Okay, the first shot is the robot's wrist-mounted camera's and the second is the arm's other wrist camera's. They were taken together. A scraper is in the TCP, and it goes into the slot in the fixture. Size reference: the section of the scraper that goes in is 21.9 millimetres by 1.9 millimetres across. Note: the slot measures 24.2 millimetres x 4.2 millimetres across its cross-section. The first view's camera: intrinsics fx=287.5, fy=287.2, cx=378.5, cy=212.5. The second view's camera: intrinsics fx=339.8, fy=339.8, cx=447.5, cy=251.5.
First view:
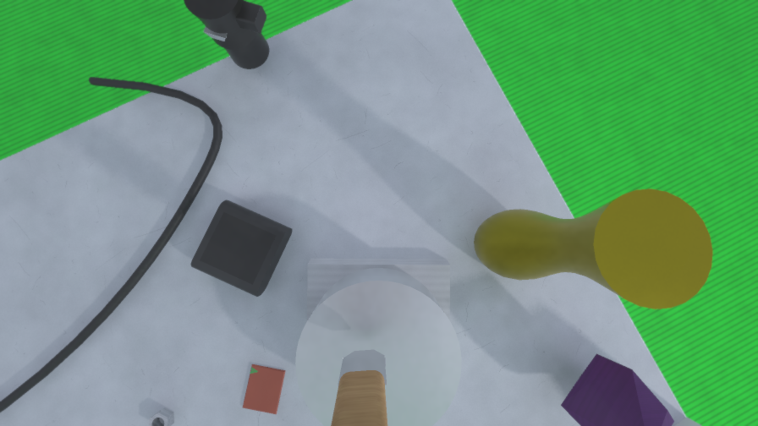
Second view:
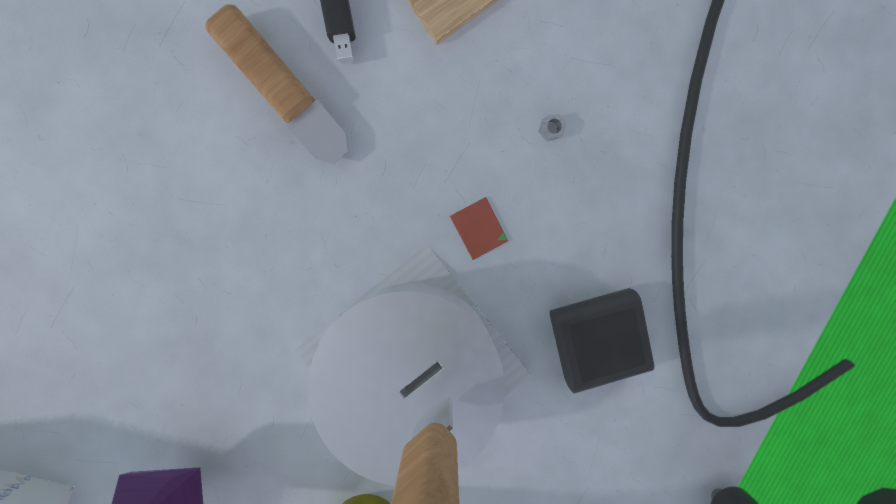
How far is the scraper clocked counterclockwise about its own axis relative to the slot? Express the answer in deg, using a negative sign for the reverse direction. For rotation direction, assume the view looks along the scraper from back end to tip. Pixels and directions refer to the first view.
3.8
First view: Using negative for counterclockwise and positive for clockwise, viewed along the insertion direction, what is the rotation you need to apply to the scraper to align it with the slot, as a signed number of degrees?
+3.8°
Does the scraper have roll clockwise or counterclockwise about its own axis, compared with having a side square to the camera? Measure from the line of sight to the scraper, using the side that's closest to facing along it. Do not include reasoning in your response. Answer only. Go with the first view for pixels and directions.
counterclockwise
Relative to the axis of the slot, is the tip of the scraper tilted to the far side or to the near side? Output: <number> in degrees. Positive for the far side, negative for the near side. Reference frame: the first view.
0.2
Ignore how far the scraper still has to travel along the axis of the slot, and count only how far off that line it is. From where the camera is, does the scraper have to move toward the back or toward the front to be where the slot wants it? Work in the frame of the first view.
back
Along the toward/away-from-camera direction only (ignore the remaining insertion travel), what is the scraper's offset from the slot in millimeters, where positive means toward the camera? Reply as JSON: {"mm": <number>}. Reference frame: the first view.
{"mm": 11}
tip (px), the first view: (364, 351)
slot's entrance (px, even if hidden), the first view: (364, 361)
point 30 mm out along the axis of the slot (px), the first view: (361, 394)
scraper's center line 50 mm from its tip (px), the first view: (360, 414)
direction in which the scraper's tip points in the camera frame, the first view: [-0.02, -0.01, 1.00]
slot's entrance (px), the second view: (421, 380)
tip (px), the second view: (433, 406)
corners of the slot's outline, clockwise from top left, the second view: (399, 392), (437, 361), (442, 368), (404, 398)
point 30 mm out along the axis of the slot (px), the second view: (416, 409)
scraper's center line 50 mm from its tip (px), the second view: (426, 481)
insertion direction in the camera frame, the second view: [-0.01, -0.02, 1.00]
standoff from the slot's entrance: 9 mm
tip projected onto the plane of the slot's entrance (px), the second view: (434, 397)
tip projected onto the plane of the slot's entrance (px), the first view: (364, 343)
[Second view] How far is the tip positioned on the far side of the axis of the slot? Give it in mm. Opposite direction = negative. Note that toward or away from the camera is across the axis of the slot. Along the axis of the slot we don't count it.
8
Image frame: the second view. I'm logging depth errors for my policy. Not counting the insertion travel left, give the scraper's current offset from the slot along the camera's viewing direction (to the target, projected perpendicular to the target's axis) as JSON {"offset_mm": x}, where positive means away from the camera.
{"offset_mm": 8}
